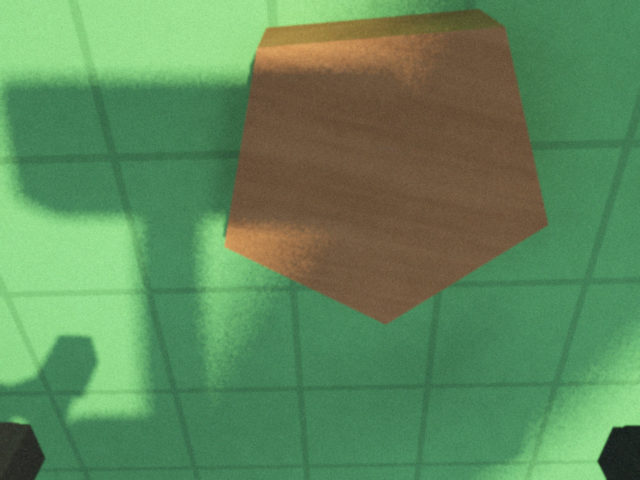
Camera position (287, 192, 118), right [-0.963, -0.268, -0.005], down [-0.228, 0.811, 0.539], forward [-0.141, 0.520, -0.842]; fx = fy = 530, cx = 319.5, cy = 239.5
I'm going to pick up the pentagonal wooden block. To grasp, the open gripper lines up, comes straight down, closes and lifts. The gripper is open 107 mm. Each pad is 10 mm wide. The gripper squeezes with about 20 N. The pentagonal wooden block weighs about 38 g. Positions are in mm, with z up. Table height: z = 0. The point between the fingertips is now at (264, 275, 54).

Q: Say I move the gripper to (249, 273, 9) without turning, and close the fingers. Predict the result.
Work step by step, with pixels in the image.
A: Open fingertips: (176, 298) and (583, 300)
Their height above the table: 9 mm
Way in: clear.
The fingers overlap it by 10 mm from their tips.
They meet a corner or a slope.
That's too steep for friction to hold.
Answer: It slips out as the fingers close.
